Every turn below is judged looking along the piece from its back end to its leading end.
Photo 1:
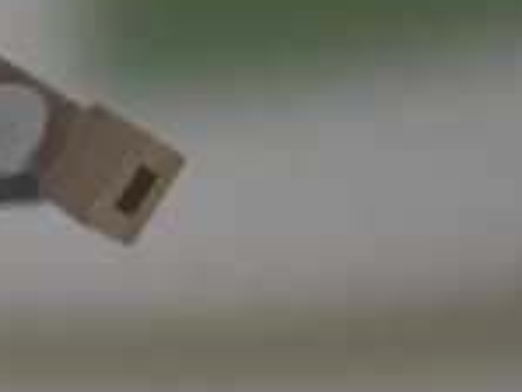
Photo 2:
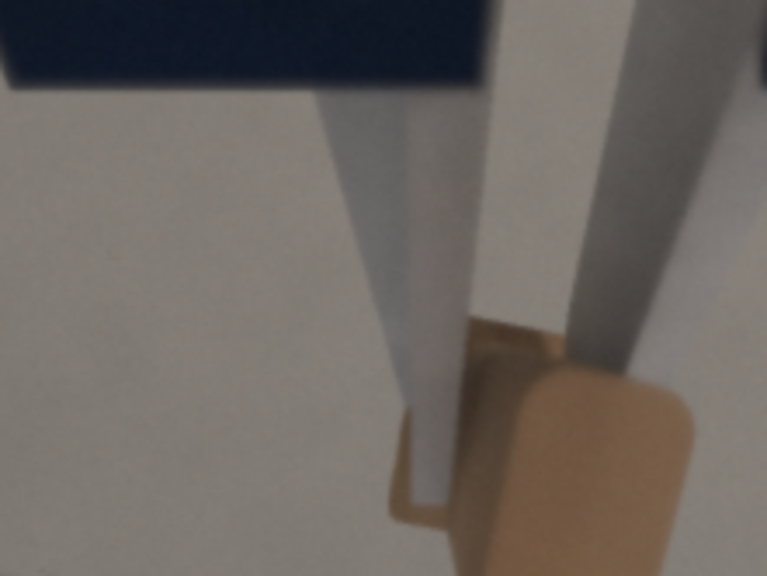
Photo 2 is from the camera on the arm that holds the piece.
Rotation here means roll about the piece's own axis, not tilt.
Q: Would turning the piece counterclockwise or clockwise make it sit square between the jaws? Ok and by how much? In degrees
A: Counterclockwise, 11 deg
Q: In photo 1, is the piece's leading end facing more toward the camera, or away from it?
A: Toward
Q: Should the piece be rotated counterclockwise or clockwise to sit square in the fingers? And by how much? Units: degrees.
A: Counterclockwise, 11 deg
